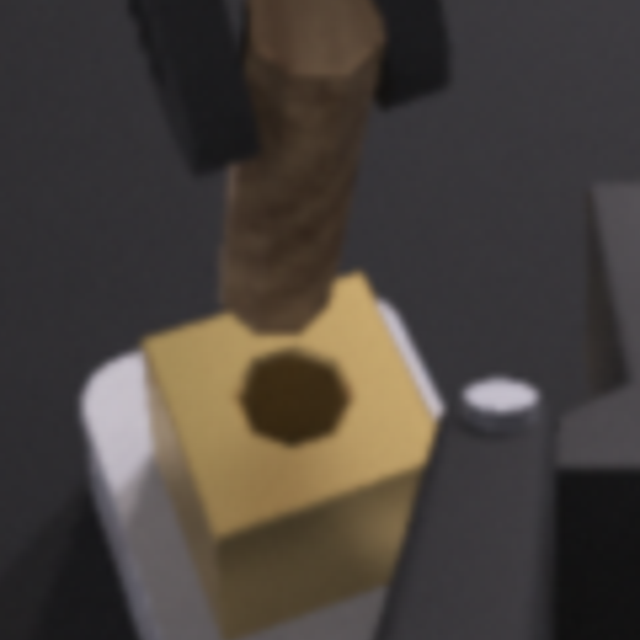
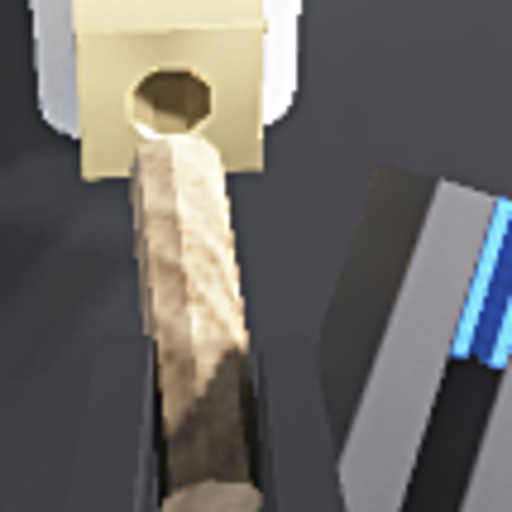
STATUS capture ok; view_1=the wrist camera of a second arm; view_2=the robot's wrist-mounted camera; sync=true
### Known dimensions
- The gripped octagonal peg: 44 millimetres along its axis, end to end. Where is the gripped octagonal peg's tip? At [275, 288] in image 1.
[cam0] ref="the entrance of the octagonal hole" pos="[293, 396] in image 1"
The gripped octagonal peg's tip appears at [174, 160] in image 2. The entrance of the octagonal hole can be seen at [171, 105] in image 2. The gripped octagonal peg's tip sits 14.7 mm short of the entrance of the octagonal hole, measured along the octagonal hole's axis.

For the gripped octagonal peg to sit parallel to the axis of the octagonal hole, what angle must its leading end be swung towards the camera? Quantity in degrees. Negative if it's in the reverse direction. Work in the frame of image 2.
-11
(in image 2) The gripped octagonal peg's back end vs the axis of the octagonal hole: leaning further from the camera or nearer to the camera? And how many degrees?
Further, 11 degrees
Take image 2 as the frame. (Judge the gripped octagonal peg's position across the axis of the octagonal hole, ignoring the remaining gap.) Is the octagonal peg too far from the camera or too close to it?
Too close to the camera, by 2.7 mm.
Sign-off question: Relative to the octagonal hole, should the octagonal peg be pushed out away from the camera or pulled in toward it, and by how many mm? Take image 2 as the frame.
Out away from the camera, 2.7 mm
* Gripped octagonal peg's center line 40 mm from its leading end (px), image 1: [309, 49]
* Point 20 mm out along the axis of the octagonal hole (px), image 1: [291, 271]
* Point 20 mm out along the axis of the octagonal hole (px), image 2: [184, 205]
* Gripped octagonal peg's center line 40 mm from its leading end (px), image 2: [209, 464]
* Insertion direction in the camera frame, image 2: [-0.09, -0.60, 0.79]
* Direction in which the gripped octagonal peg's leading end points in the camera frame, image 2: [-0.10, -0.75, 0.66]
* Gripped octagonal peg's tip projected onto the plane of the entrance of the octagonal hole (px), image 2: [166, 88]
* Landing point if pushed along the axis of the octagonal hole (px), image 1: [277, 377]
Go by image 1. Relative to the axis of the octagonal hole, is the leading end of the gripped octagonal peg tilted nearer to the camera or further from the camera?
Further
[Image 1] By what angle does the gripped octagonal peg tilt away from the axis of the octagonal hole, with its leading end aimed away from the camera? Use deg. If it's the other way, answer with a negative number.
10
